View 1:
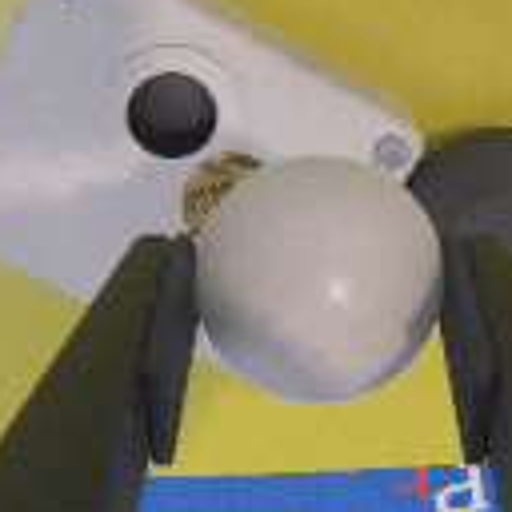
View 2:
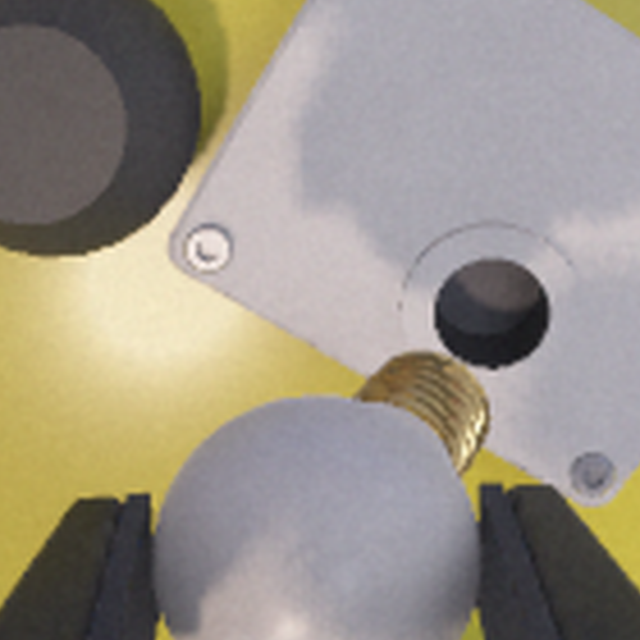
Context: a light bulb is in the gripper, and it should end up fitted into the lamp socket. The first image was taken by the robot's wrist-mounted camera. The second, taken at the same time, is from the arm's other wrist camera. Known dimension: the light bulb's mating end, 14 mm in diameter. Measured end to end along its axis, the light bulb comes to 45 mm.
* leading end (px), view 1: (226, 198)
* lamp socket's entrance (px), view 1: (171, 115)
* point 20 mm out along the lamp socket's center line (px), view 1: (166, 159)
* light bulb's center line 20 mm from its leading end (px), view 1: (281, 246)
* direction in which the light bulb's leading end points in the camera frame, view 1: [-0.41, -0.32, 0.85]
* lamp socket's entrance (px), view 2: (492, 314)
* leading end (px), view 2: (430, 407)
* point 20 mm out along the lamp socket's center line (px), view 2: (503, 368)
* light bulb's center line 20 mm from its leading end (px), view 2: (362, 498)
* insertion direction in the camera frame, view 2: [0.09, -0.46, 0.88]
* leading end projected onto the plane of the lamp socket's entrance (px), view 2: (425, 308)
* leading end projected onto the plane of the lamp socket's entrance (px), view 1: (224, 118)

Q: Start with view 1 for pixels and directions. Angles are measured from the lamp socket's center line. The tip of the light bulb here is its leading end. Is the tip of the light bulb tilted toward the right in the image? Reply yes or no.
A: no

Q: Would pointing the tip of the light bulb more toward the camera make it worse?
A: No

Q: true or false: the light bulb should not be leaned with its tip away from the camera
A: true

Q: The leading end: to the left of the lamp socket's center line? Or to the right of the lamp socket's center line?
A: right

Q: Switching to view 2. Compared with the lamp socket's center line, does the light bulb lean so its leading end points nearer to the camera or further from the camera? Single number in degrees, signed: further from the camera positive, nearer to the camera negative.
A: -1
